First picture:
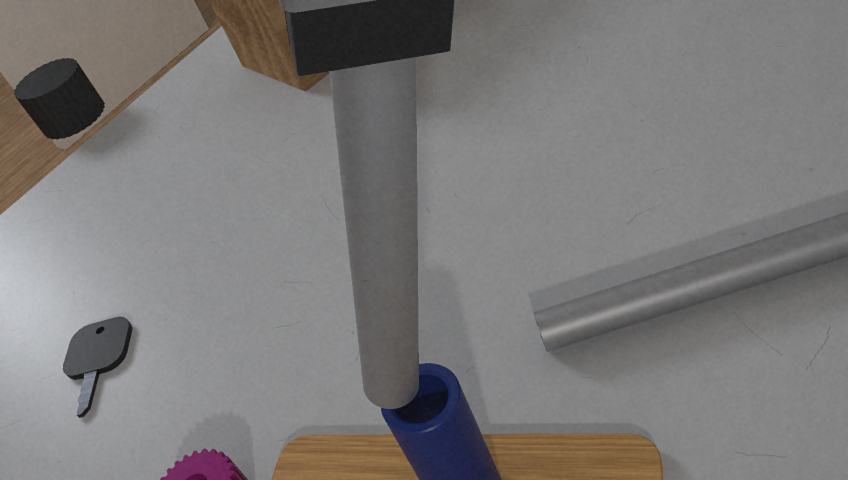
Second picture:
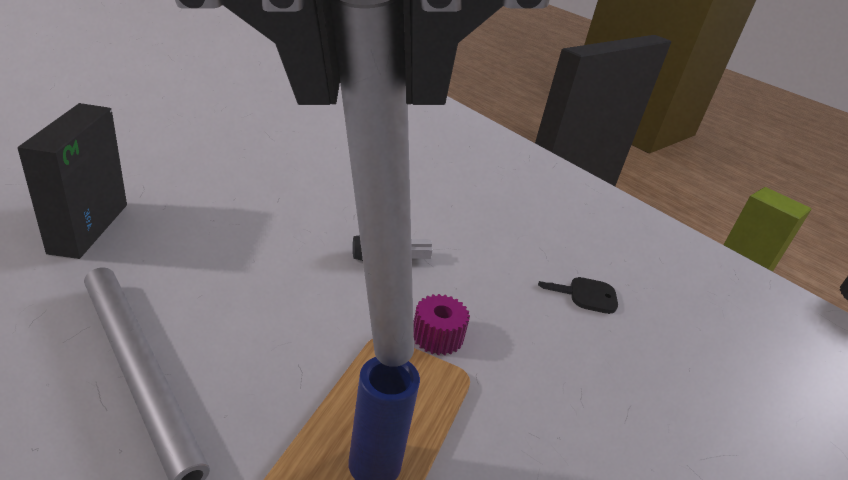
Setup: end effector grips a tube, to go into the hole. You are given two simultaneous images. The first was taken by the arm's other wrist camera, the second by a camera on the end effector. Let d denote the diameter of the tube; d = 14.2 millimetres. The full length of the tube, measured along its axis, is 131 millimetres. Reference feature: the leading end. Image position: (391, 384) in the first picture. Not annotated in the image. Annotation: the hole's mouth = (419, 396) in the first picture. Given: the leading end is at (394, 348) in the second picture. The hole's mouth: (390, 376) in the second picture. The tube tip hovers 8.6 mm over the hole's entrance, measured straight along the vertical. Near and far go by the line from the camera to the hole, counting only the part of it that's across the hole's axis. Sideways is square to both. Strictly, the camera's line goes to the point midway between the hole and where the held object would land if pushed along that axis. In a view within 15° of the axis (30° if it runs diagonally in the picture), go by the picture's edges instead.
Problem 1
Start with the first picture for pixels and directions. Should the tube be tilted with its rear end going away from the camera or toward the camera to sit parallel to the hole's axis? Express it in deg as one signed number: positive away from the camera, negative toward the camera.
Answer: 11

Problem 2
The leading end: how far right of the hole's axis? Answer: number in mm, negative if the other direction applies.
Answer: -5.0

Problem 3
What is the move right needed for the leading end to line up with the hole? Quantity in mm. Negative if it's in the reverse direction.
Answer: 5.0

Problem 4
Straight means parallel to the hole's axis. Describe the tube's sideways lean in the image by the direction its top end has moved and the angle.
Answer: Right, 13°
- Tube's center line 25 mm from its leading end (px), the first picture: (387, 327)
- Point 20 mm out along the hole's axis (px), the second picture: (397, 335)
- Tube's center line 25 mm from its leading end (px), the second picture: (391, 309)
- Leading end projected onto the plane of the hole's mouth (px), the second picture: (391, 365)
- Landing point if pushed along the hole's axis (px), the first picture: (401, 402)
